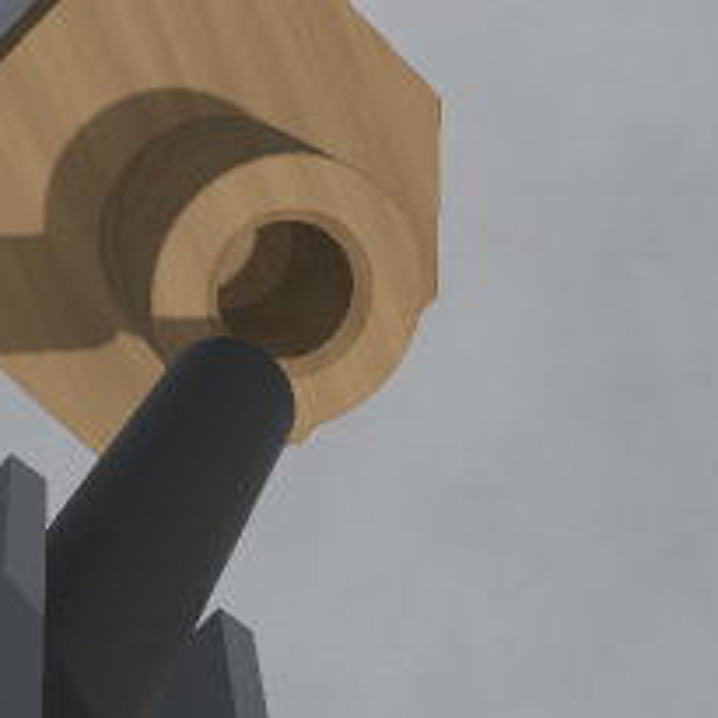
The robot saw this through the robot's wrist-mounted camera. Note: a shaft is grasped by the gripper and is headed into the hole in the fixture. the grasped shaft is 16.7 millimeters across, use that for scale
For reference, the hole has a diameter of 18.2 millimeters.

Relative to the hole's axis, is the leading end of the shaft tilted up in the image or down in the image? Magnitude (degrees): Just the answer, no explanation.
Up, 4 degrees
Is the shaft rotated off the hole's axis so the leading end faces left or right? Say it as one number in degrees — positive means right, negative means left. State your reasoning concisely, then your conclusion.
Leading end at (231, 395)
50 mm back along its center line: (105, 602)
If it were straight, that would be at (385, 571)
The difference has a component of 259.5 px left
At about 10.5 px/mm, that's 259.5 / 10.5 = 24.7 mm
Its back end leans asin(24.7 / 50) = 30° that way, so its leading end points right
Answer: 30
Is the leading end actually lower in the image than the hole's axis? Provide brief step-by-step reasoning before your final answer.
Leading end at (231, 395), hole at (290, 294)
Gap along the axis ≈ 4.6 mm
Pushed straight in, it lands at (221, 384)
Its miss has a component of 85.9 px down in the image
Scale that way ≈ 7.73 px/mm
Offset = 85.9 / 7.73 = 11.1 mm
Answer: Yes
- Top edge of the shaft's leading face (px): (231, 346)
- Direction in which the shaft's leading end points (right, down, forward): [0.32, -0.19, 0.93]
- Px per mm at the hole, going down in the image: 7.7
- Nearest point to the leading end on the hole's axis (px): (302, 303)
